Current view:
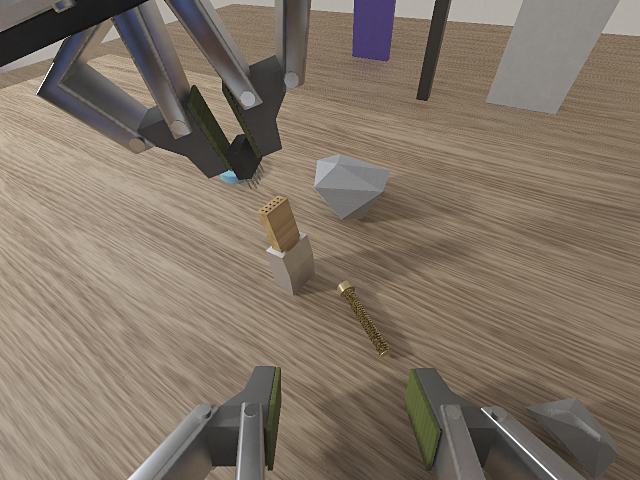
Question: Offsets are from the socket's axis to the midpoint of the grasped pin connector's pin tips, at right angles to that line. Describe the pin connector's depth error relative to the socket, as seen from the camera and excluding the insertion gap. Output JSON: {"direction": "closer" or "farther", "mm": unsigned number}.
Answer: {"direction": "closer", "mm": 3.8}

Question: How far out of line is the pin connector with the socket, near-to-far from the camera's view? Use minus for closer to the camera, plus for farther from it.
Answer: -3.8 mm

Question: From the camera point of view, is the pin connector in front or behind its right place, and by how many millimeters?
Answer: In front, 3.8 mm

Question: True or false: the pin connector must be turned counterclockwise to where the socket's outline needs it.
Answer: False

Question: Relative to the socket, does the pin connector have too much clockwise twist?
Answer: No.

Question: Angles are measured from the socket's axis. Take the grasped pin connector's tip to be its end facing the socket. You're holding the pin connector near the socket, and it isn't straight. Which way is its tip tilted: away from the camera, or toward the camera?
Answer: away

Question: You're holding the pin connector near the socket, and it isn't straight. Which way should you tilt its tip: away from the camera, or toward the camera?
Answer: toward

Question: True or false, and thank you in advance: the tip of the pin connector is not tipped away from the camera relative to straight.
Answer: False

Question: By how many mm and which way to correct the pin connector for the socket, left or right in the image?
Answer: 2.1 mm right

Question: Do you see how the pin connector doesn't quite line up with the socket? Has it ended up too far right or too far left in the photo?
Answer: It's ended up too far left.

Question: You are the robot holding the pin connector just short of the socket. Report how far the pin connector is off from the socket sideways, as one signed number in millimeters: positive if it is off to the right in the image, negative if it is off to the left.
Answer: -2.1 mm

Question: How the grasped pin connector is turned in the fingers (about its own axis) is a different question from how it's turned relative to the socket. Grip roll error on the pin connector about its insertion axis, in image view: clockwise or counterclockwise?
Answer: clockwise

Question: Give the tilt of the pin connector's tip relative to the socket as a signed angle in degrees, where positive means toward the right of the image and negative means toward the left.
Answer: +7°

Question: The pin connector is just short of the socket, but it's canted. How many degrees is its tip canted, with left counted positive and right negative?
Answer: -7°

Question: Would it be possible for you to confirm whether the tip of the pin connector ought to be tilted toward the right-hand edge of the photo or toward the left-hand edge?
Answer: It ought to be tilted toward the left-hand edge.
